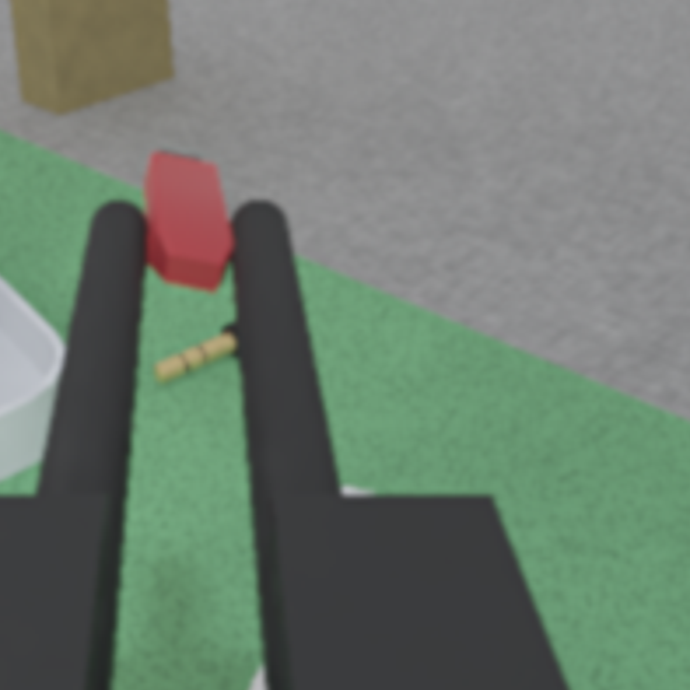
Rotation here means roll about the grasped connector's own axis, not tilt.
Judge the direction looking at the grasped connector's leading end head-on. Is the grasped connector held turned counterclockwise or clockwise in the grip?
Counterclockwise
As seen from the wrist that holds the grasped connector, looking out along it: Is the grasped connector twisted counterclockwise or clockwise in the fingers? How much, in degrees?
Clockwise, 13.7°
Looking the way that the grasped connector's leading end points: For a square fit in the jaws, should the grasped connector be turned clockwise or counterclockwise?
Counterclockwise
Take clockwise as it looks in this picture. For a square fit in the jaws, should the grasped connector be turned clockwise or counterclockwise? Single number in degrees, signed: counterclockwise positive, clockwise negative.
+13.7
